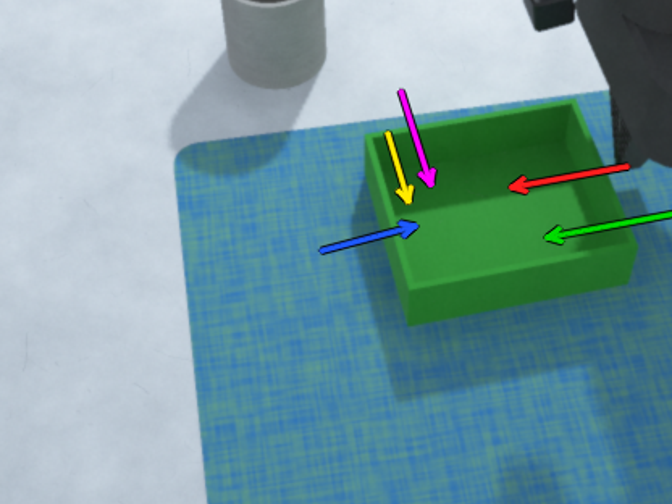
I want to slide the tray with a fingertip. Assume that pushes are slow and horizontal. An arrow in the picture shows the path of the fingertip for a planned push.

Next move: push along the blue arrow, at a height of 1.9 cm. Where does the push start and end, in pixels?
From (321, 250) to (414, 226)

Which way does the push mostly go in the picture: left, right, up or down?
right

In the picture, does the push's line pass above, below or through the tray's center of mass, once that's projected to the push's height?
Through it

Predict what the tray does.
It slides along with almost no turn.
